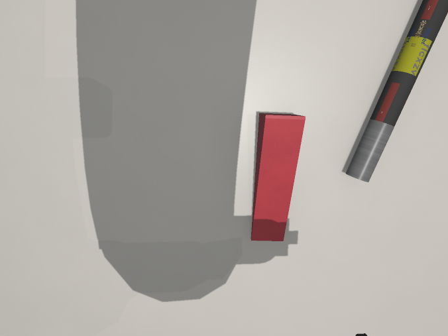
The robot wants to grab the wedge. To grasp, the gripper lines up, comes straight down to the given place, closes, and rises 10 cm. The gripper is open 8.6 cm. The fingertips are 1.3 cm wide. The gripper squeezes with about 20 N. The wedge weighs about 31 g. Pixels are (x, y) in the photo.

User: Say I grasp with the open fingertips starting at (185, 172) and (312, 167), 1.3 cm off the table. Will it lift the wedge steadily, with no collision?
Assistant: Yes.
